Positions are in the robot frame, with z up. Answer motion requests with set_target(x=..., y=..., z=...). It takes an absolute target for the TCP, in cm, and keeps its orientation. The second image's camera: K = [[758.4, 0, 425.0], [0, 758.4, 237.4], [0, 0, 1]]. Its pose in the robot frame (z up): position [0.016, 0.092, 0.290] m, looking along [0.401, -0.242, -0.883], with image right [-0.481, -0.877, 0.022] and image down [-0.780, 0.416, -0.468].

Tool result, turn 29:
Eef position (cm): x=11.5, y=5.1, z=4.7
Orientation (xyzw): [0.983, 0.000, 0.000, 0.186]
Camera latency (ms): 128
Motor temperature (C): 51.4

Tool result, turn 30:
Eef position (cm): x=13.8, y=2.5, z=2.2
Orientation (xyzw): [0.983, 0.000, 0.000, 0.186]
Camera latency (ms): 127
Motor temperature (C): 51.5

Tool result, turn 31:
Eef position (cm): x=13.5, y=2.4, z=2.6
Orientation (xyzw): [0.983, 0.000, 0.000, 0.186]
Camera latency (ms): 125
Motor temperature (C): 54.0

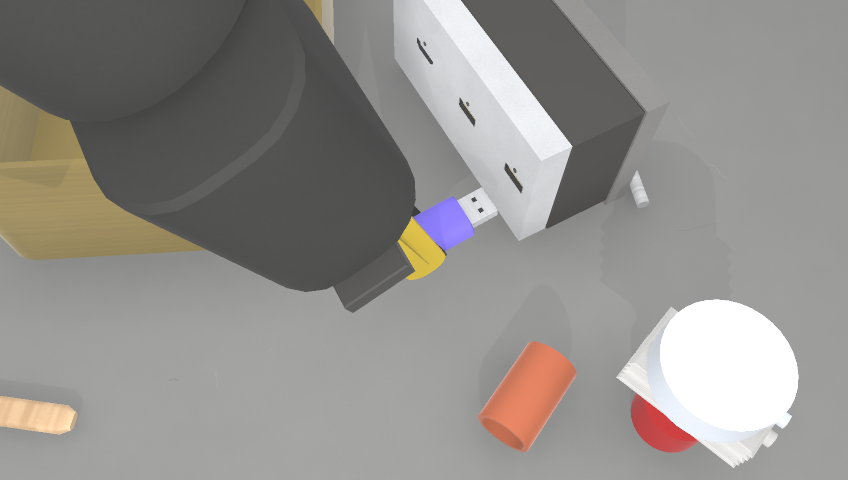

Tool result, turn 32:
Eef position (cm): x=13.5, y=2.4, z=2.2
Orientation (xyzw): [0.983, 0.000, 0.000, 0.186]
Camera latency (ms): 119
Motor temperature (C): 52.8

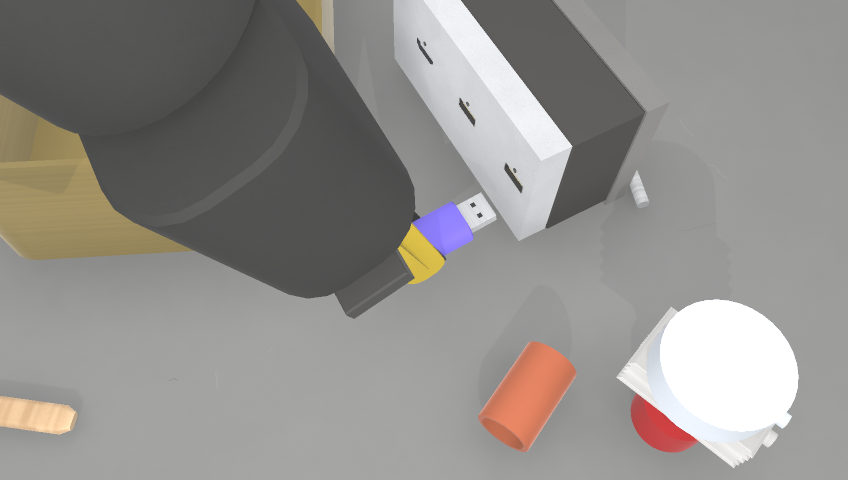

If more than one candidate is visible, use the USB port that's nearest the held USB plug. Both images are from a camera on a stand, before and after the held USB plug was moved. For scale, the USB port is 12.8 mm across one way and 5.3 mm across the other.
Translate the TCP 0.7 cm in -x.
set_target(x=12.8, y=2.4, z=2.2)
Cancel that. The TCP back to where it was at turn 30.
set_target(x=13.8, y=2.5, z=2.2)
